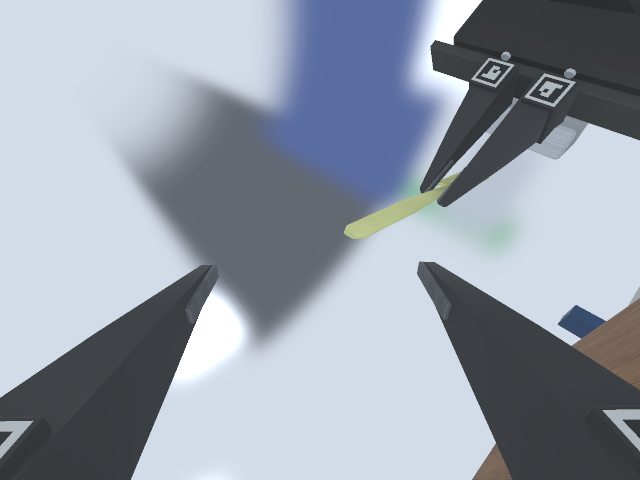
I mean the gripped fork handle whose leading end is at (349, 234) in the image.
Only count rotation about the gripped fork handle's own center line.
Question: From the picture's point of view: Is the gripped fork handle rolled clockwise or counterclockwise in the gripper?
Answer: counterclockwise
